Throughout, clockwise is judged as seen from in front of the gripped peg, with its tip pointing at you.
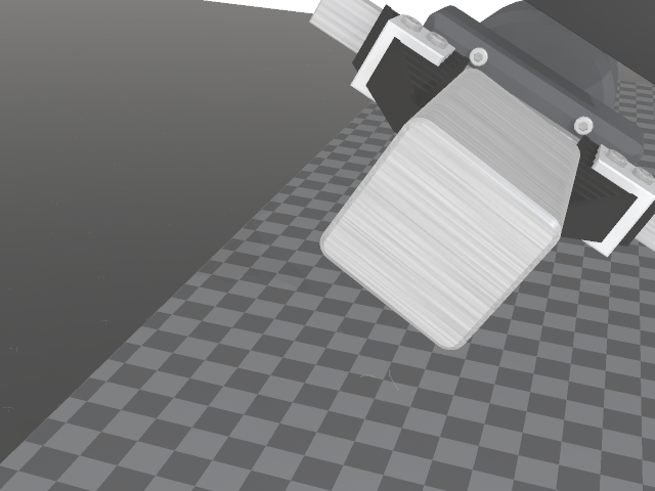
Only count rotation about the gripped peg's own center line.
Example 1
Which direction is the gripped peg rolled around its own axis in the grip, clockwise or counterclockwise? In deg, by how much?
4° clockwise
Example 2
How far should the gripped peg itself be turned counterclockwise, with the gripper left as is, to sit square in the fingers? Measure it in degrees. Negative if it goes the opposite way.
4
